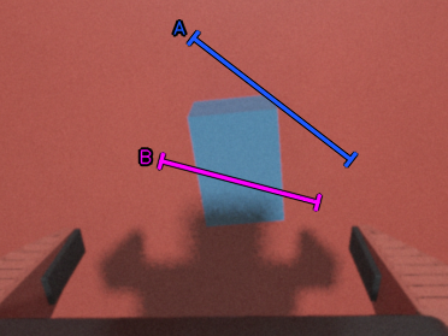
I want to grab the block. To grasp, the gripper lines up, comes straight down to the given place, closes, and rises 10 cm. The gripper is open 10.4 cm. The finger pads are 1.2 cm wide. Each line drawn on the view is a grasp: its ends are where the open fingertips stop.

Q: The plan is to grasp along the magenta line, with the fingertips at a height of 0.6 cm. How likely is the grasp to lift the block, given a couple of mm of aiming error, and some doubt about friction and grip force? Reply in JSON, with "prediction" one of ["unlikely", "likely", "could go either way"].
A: {"prediction": "likely"}
